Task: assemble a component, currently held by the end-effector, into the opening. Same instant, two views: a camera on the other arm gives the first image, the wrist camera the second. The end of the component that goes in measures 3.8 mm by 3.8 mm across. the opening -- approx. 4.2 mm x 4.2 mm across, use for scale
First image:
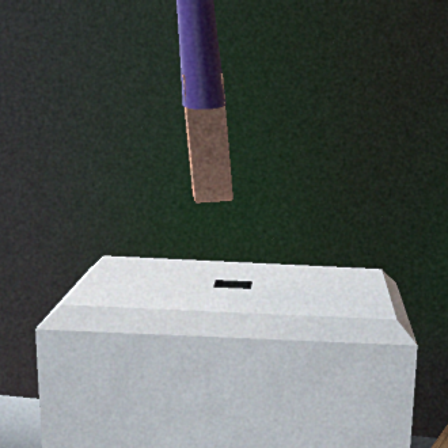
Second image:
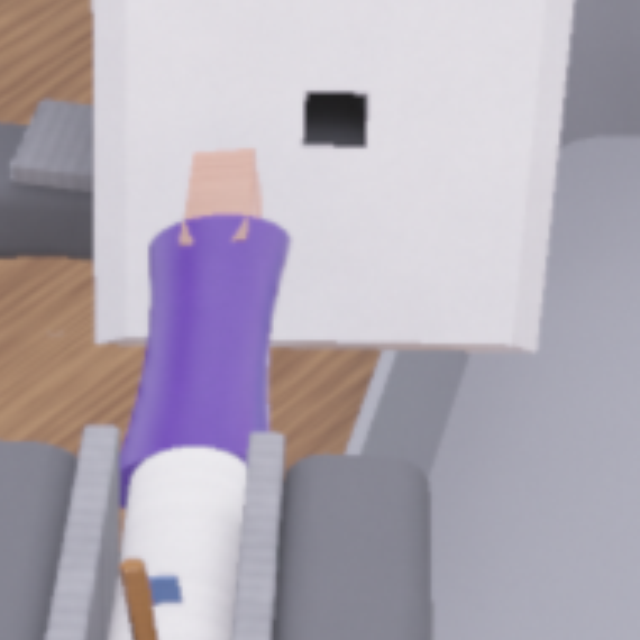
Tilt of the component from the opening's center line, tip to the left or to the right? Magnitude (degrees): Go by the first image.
5° right
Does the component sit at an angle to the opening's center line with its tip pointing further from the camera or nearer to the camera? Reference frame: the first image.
Further
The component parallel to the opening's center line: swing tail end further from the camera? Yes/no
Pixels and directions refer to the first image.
Yes
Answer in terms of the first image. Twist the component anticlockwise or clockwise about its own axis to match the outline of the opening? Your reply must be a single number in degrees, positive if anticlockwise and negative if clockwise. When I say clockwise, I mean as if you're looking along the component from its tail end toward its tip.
-9
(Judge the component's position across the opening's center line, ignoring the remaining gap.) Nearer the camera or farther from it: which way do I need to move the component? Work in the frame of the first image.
Farther from it.
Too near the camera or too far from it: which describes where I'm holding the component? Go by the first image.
Too near the camera.
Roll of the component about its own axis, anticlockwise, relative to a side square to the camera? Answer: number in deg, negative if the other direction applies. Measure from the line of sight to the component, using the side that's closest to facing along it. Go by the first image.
3
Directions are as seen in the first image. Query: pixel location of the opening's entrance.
[233, 284]
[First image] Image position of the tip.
[212, 198]
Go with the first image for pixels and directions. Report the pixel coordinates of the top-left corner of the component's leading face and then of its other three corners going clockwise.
[193, 195], [229, 193], [233, 200], [195, 203]
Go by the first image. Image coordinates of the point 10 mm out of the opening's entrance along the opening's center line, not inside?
[234, 192]
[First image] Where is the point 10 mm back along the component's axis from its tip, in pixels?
[203, 95]
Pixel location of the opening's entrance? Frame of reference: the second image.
[335, 119]
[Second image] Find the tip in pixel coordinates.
[228, 176]
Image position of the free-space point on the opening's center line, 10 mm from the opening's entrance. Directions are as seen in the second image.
[341, 201]
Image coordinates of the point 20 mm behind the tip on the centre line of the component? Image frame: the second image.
[209, 337]
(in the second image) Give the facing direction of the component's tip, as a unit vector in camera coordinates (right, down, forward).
[-0.06, -0.53, 0.85]
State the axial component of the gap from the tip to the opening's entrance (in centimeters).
1.03
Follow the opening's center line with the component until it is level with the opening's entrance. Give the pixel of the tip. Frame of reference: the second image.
[227, 92]
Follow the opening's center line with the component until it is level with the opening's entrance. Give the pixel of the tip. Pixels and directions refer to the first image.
[212, 297]
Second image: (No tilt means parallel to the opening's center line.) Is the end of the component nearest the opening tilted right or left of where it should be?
right
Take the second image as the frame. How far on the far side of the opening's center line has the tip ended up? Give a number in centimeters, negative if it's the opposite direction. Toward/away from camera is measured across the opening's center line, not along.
-0.22
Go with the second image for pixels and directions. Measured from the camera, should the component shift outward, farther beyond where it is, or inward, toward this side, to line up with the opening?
Outward
